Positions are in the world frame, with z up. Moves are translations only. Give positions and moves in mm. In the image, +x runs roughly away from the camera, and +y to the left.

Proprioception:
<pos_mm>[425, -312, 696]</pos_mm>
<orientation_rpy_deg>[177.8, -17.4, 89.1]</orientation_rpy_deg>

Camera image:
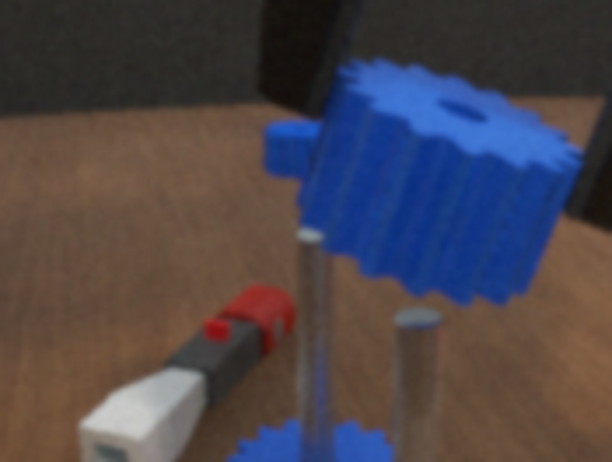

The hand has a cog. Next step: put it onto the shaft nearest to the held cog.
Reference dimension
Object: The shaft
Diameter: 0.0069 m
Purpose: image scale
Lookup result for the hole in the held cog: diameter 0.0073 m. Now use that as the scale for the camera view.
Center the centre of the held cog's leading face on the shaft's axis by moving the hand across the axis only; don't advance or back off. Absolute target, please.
[423, -313, 696]
